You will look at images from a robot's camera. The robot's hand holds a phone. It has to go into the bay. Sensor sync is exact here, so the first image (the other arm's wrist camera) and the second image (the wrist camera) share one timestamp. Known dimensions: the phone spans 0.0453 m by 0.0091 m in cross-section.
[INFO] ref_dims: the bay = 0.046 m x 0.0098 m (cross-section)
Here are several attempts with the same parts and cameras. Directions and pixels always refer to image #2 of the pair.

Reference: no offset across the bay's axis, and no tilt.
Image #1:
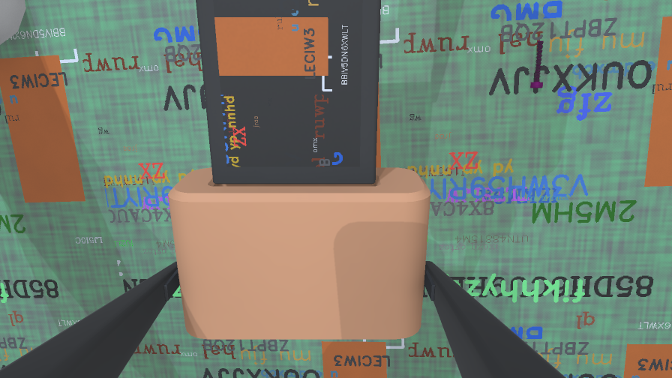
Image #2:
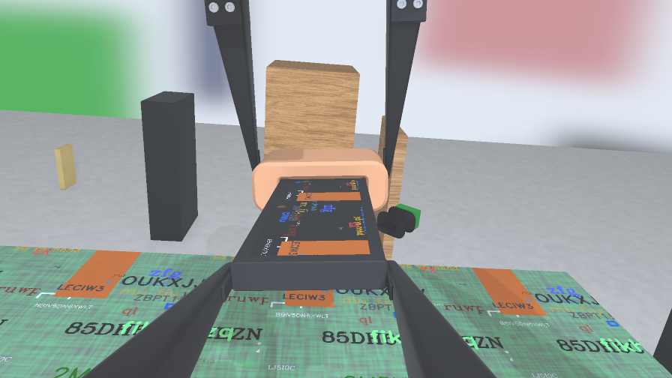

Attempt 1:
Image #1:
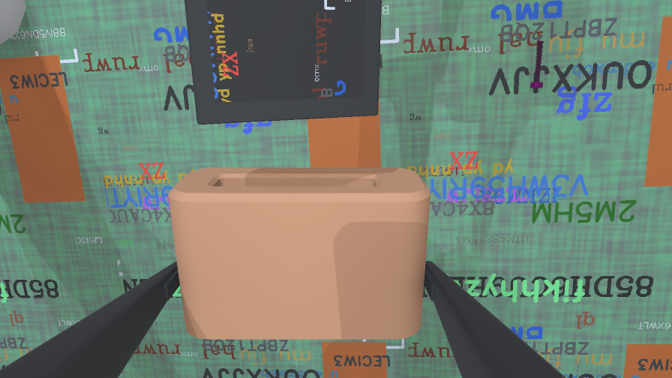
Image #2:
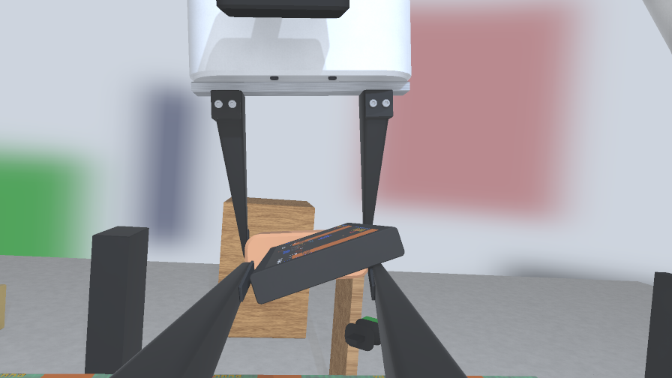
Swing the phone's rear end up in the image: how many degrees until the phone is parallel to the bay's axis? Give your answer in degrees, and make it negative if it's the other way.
0.0
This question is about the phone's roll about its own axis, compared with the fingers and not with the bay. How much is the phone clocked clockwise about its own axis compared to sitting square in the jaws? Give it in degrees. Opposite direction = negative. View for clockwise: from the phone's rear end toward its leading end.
-17.3
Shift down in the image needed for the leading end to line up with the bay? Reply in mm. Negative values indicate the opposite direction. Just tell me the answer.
8.2
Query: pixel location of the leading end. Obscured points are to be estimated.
(312, 243)
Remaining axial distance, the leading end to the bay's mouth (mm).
19.4 mm
